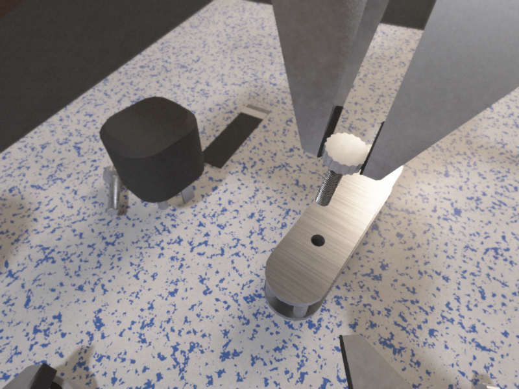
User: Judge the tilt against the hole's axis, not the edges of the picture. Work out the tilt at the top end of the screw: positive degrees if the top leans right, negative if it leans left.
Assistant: +6.2°
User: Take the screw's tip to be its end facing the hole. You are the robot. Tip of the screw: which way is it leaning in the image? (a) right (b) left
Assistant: b
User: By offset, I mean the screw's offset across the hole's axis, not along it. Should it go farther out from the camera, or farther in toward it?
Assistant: Farther in toward the camera, 0.7 mm.
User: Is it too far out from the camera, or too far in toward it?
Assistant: Too far out from the camera, 0.7 mm.
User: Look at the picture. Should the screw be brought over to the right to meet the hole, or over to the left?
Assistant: right
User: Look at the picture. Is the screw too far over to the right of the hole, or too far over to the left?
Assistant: left
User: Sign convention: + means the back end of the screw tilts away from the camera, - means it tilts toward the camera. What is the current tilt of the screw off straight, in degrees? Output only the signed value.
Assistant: -3.8
